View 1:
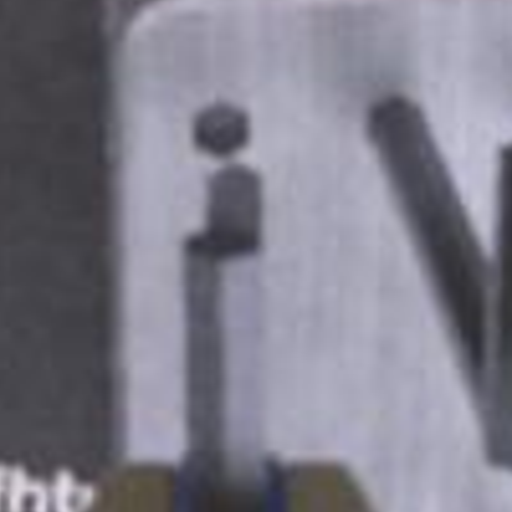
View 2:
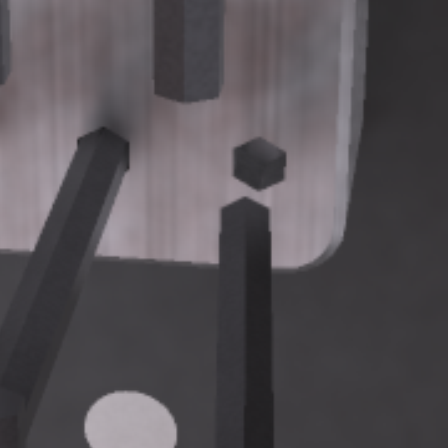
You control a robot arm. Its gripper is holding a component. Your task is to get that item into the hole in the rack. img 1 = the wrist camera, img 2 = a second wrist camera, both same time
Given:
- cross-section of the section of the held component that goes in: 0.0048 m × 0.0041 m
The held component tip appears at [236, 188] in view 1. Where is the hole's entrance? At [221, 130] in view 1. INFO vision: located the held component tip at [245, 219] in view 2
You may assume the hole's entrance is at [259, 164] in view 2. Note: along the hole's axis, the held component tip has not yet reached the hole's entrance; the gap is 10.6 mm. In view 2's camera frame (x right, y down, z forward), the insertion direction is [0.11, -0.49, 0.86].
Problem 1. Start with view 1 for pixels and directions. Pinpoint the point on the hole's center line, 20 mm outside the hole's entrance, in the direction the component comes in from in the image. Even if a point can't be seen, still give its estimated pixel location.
[249, 244]

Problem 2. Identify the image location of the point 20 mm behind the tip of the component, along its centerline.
[233, 303]

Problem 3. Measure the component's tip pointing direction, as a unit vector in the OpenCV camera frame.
[-0.02, -0.39, 0.92]

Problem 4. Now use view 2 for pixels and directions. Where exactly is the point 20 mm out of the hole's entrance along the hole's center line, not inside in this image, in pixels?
[231, 272]

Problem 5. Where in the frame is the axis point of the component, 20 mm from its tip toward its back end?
[244, 352]

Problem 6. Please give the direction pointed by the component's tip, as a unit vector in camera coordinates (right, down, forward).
[0.00, -0.54, 0.84]

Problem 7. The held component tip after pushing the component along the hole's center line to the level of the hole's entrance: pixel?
[259, 164]

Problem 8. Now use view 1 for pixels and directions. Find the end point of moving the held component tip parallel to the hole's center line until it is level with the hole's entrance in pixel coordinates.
[221, 130]

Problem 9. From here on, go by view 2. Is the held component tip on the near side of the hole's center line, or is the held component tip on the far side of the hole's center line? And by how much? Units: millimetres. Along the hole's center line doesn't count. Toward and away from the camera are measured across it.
0.0 mm

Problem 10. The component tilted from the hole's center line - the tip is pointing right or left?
left

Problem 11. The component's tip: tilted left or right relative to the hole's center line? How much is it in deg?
7° left

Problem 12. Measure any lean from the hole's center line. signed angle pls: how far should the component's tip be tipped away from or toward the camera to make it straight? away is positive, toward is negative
+2°

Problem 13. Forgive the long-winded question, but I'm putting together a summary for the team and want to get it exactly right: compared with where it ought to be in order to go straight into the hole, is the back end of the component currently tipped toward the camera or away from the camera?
Away
